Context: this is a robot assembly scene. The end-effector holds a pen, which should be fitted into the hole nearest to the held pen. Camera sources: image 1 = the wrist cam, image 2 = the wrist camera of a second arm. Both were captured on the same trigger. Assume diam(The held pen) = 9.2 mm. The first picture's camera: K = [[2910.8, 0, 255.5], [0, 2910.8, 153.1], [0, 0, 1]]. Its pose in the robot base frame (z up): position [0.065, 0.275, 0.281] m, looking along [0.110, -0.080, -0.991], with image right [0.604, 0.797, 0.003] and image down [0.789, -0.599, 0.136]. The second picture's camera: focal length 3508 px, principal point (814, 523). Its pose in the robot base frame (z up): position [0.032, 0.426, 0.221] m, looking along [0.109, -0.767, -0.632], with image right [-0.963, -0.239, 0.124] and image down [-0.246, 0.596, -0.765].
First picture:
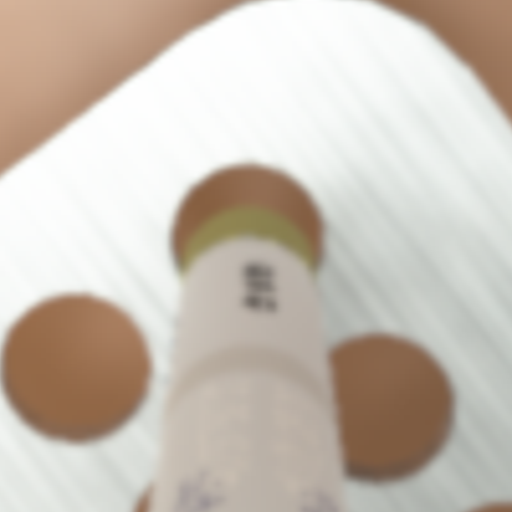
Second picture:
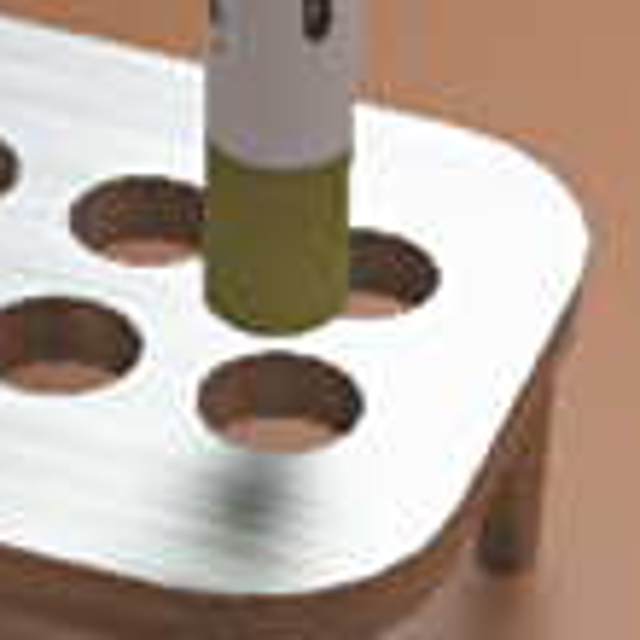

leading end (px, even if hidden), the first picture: (248, 271)
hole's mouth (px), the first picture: (247, 239)
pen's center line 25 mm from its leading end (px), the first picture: (248, 345)
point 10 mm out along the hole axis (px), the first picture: (247, 263)
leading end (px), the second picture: (273, 307)
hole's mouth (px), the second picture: (280, 401)
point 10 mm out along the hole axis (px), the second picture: (285, 277)
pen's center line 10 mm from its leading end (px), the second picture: (278, 178)
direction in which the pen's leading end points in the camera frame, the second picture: [-0.12, 0.76, 0.63]
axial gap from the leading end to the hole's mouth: 7 mm
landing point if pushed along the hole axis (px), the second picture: (271, 392)
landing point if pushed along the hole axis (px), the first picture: (248, 254)

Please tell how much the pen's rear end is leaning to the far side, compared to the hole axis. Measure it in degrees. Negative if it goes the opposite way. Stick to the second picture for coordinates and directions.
0

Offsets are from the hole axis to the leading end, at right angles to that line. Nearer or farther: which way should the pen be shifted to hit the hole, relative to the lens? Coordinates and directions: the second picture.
Nearer

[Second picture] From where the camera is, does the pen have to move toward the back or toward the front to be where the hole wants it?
front

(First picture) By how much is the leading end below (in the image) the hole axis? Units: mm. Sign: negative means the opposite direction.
1

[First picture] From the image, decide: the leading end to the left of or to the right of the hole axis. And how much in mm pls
0 mm
